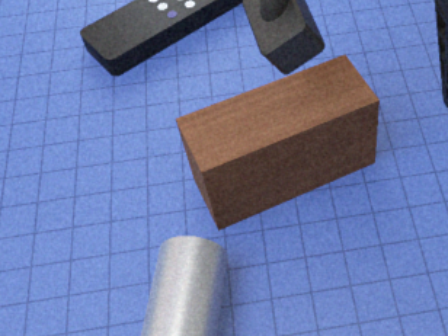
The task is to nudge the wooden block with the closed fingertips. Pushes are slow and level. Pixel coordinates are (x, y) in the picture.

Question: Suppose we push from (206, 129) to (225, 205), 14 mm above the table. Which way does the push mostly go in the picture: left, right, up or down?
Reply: down

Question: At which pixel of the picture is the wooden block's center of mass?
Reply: (281, 142)

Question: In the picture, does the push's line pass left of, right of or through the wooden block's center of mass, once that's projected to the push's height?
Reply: Left of it

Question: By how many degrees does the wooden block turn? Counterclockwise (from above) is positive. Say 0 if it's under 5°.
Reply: 39
